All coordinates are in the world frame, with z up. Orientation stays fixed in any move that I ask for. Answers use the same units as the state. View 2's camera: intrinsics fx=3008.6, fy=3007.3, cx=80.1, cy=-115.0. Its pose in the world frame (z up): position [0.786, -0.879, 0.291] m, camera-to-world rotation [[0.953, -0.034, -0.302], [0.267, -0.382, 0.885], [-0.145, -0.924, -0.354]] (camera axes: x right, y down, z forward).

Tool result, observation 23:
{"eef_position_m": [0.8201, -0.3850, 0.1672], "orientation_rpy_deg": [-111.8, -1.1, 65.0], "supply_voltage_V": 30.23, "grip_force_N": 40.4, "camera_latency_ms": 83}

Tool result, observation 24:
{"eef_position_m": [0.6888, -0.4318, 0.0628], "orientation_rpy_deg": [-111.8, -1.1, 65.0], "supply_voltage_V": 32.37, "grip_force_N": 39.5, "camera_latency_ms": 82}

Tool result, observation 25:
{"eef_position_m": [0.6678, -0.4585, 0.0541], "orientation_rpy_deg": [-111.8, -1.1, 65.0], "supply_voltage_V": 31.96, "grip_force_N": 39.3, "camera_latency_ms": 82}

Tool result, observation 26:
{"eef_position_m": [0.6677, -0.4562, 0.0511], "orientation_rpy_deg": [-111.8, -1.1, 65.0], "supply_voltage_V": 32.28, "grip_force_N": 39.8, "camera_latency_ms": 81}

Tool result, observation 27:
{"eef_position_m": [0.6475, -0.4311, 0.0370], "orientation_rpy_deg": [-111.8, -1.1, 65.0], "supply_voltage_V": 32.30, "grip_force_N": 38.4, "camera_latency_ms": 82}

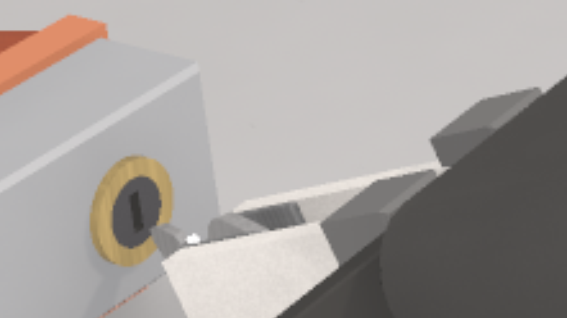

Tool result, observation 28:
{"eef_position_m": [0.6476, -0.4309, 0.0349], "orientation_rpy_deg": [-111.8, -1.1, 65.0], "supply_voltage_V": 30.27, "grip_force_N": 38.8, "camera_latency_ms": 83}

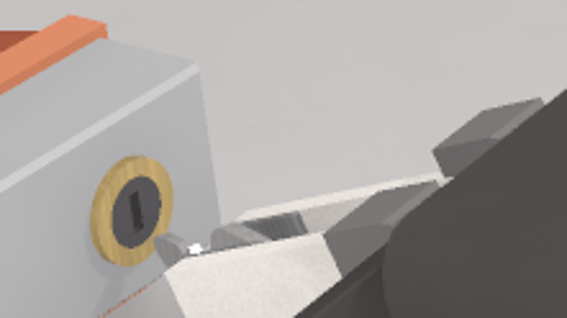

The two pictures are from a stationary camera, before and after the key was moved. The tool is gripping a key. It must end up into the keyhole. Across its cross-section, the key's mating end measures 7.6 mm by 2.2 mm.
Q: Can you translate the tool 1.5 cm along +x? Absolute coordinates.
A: [0.6626, -0.4309, 0.0349]
